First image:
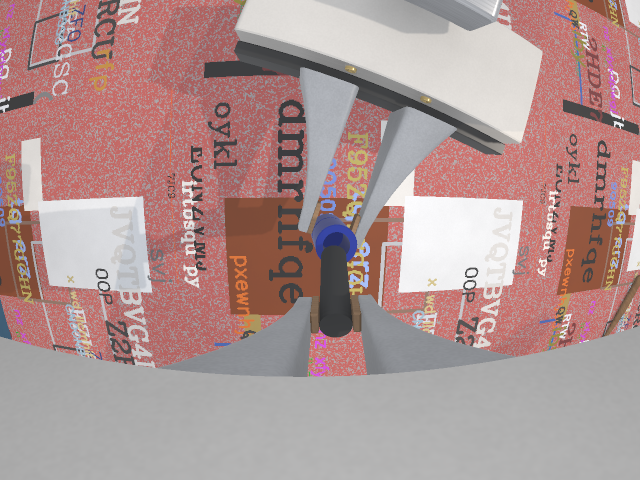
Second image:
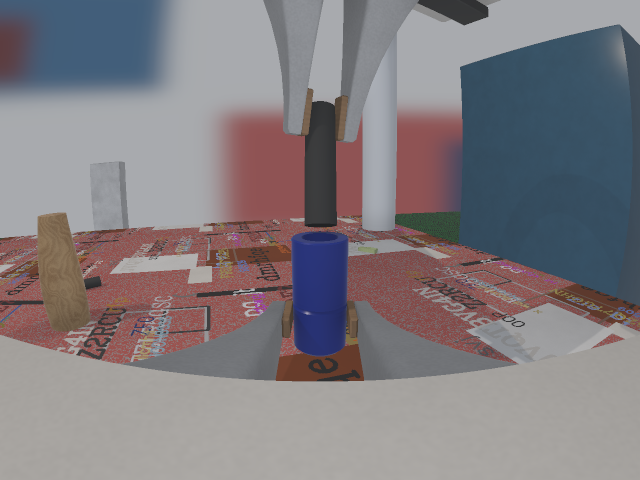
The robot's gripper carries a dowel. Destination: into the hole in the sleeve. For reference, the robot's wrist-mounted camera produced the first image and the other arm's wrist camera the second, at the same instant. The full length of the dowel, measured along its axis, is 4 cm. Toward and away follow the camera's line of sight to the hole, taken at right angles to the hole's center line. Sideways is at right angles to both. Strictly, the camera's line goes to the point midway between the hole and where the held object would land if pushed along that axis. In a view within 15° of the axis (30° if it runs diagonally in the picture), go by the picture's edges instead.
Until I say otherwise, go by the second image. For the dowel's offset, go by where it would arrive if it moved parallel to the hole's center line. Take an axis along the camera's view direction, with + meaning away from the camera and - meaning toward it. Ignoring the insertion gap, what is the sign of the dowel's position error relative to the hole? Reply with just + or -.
+
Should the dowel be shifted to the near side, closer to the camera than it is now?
Yes
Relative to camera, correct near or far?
Near
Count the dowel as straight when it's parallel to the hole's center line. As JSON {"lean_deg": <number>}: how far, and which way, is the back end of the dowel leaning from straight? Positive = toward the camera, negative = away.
{"lean_deg": -18}
